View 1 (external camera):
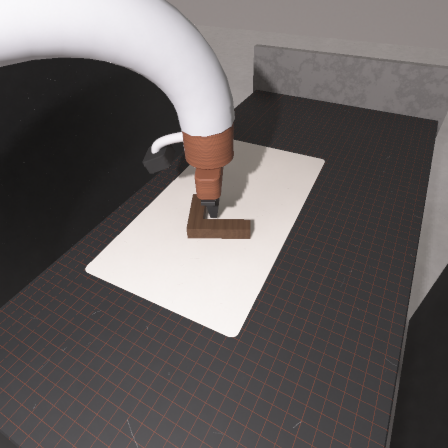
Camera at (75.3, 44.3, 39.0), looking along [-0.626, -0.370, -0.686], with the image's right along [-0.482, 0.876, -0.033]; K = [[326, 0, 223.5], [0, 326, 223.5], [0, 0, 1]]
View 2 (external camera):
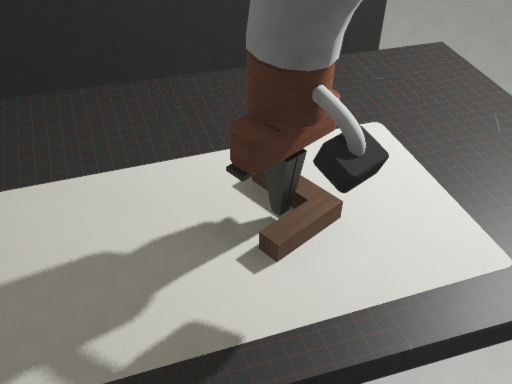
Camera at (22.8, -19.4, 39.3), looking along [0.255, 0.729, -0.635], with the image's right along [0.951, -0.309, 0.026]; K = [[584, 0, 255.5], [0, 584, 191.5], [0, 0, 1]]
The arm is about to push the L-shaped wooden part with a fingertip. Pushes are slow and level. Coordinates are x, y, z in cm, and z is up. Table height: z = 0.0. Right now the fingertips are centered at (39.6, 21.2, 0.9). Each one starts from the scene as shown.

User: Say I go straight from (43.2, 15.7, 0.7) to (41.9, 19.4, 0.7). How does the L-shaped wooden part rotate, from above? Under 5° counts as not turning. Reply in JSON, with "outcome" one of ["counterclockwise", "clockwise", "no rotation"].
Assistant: {"outcome": "no rotation"}

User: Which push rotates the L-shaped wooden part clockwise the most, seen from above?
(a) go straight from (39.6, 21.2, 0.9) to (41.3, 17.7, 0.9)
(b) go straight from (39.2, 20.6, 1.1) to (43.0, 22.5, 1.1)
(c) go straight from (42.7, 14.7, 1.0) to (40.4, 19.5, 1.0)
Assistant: (c)

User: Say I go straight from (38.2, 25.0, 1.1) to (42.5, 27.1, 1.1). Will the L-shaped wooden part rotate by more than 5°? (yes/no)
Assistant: yes

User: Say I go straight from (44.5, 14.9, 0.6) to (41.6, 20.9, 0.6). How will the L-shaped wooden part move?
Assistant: It slides along with almost no turn.

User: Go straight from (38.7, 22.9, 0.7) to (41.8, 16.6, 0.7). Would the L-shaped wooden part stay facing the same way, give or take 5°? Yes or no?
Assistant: No

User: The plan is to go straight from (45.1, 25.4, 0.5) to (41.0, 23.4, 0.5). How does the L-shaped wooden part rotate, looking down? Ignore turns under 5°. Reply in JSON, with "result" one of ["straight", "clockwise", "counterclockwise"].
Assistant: {"result": "counterclockwise"}

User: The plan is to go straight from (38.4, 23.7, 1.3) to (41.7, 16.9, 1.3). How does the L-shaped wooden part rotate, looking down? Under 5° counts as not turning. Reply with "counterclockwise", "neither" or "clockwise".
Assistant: counterclockwise

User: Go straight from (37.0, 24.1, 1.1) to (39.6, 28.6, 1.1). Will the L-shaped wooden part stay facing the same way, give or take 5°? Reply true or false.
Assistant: false

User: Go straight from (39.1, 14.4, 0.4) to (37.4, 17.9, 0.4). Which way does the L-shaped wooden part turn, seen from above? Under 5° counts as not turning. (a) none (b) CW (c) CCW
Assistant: b

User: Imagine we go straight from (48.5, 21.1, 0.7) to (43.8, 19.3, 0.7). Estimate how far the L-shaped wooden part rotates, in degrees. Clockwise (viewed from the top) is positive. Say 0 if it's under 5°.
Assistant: 16

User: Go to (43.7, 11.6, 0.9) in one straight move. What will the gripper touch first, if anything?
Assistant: The L-shaped wooden part

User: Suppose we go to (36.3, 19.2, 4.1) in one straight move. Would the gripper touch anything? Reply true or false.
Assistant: false
